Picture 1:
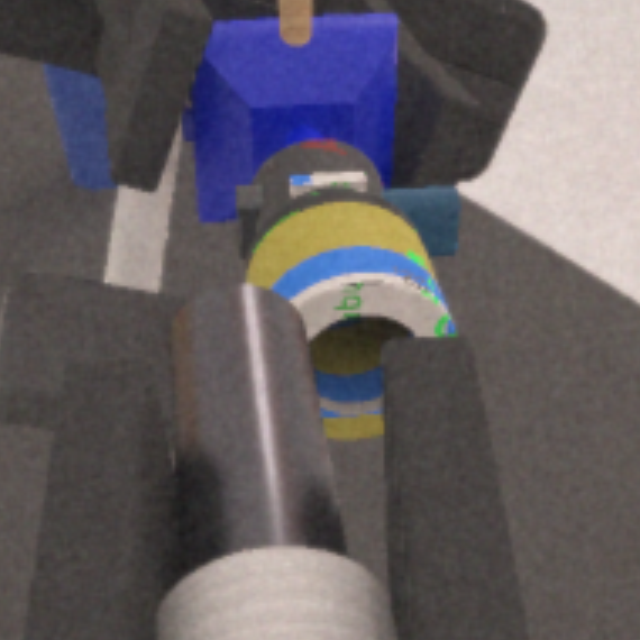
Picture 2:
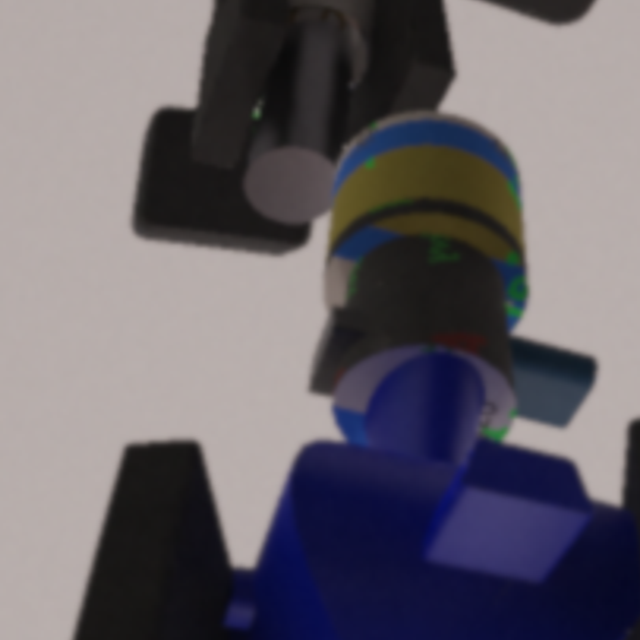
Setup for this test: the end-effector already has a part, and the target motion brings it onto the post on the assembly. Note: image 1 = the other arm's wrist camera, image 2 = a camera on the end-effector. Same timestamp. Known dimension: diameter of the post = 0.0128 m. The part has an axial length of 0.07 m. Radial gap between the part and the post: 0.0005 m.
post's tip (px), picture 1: (237, 340)
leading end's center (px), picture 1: (361, 366)
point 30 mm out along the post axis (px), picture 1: (218, 176)
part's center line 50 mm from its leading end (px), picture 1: (301, 148)
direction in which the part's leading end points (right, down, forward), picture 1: [0.13, 0.72, -0.68]
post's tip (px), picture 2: (293, 186)
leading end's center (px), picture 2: (427, 186)
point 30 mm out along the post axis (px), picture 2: (271, 350)
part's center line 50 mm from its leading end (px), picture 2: (421, 529)
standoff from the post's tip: 12 mm
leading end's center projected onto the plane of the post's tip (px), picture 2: (428, 128)
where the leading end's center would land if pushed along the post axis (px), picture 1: (378, 440)

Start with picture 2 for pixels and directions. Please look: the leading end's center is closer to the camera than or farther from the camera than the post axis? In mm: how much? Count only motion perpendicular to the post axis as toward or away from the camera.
closer, 11 mm

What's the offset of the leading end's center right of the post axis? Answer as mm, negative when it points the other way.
17

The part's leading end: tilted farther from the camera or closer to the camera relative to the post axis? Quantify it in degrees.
farther, 1 degree

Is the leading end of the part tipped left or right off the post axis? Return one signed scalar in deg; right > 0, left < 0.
1

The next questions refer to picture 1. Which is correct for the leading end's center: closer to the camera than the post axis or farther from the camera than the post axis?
farther

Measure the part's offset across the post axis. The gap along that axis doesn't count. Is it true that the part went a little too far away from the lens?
Yes
